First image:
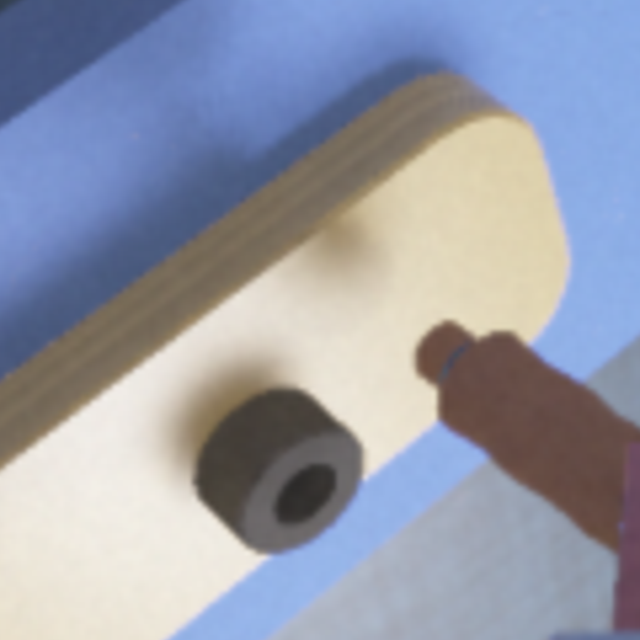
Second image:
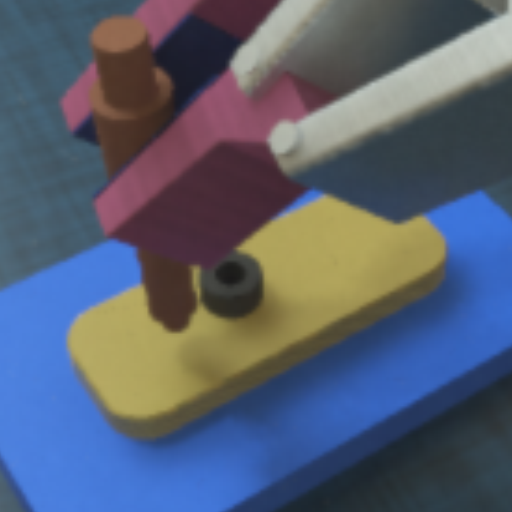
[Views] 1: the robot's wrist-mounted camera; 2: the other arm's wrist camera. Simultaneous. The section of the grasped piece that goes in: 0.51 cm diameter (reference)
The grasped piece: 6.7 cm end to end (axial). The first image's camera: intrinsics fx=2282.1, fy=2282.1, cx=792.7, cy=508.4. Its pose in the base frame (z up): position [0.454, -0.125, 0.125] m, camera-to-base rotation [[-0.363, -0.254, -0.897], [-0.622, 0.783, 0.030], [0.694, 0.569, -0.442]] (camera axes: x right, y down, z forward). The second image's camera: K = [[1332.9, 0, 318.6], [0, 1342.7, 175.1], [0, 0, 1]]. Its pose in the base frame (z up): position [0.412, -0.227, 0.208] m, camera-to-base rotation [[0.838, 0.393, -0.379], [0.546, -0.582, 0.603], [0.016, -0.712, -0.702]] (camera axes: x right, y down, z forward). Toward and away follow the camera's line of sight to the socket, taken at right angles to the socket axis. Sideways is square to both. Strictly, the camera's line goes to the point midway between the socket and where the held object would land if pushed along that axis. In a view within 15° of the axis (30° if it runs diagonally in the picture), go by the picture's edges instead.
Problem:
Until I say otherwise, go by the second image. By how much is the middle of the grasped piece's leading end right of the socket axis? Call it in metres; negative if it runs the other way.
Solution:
-0.010
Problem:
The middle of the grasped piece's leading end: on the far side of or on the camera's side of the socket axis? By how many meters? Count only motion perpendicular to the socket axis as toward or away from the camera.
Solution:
0.011 m to the camera's side
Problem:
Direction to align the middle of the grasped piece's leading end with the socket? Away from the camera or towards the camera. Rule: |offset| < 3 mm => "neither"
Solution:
Away
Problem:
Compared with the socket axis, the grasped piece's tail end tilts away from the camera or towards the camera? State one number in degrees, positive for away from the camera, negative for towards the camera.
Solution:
-1
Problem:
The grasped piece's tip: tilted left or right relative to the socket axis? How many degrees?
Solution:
4° right
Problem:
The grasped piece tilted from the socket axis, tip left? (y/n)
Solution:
No
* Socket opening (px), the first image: (305, 494)
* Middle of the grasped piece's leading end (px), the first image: (436, 348)
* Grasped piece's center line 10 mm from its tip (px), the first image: (527, 415)
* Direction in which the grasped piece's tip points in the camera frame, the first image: [-0.74, -0.53, 0.41]
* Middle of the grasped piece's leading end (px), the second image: (176, 322)
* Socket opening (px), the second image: (230, 273)
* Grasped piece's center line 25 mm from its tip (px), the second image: (157, 228)
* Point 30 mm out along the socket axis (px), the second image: (225, 155)
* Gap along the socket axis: 0.000 m
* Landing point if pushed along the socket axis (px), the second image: (176, 322)
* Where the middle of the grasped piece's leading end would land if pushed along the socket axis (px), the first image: (434, 346)
